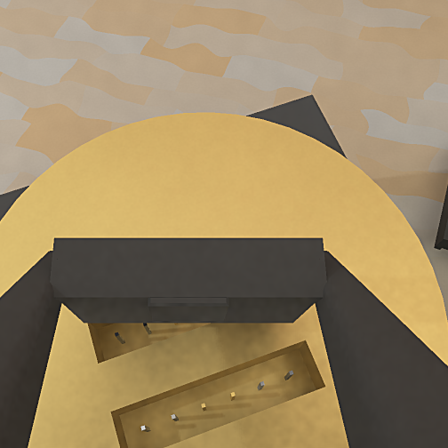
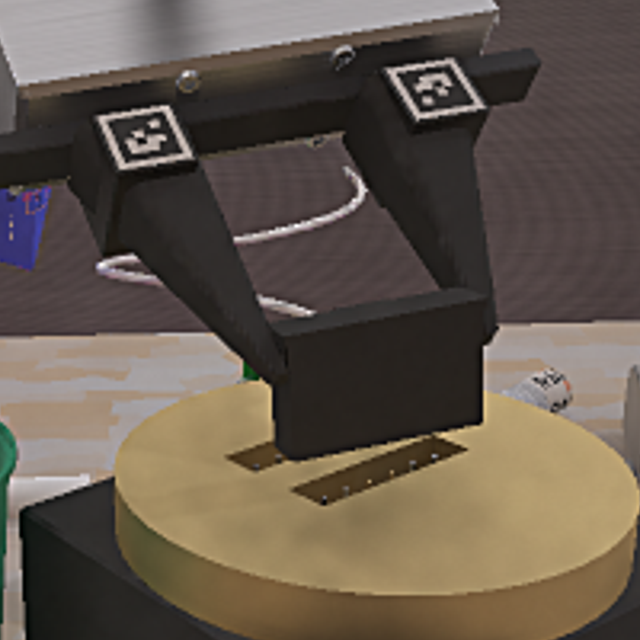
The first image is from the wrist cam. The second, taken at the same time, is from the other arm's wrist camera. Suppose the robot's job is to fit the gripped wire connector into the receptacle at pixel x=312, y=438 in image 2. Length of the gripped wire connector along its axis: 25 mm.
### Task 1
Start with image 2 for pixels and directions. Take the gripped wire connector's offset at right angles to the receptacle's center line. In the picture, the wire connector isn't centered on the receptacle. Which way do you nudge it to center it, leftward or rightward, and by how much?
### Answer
Leftward, 12.6 mm
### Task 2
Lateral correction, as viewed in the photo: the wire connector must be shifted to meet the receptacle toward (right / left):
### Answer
Left
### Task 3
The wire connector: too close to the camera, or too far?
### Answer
Too close
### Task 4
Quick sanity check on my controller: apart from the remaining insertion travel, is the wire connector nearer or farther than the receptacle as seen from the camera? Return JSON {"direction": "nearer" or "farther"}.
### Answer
{"direction": "nearer"}
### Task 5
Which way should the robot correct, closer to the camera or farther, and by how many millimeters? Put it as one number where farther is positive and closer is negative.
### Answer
+12.6 mm
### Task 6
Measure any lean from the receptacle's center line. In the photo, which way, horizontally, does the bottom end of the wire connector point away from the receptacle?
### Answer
Right
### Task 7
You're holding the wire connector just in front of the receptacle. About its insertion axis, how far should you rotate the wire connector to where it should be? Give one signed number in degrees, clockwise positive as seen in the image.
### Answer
-19°
